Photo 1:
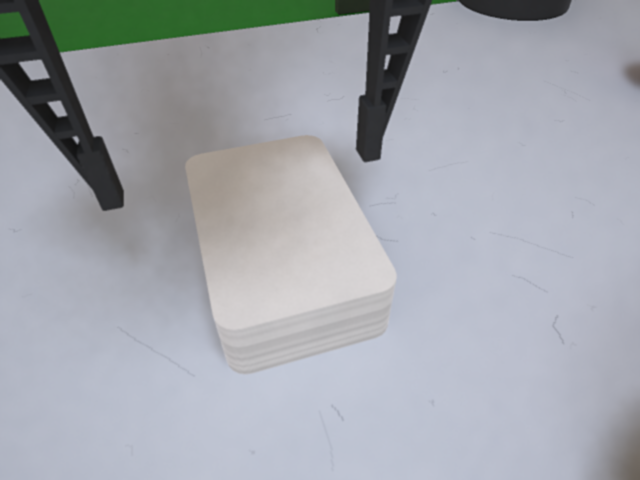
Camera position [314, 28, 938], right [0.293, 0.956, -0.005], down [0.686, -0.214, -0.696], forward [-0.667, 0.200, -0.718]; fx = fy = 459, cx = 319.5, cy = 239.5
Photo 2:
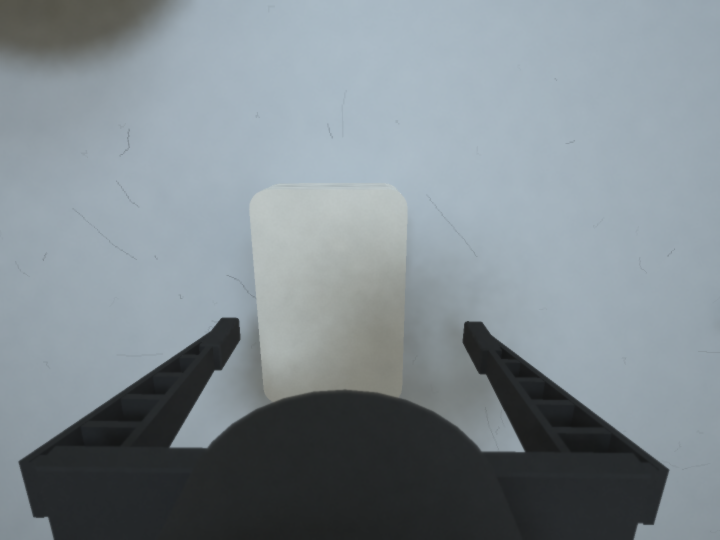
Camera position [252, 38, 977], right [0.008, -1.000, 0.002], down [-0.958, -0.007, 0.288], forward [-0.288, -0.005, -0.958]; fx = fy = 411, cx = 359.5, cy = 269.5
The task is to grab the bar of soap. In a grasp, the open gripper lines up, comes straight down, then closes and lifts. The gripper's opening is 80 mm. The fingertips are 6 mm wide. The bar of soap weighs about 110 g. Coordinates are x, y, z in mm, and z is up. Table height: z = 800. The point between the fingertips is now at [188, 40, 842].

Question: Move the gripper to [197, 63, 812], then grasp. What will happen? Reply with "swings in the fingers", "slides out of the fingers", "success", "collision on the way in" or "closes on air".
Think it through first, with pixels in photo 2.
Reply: Open fingertips: [203, 279] and [393, 282]
Their height above the table: 12 mm
Way in: a finger hits the bar of soap at [397, 302].
Answer: collision on the way in

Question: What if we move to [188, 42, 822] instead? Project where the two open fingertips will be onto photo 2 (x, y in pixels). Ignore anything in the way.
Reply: [248, 308] and [446, 311]
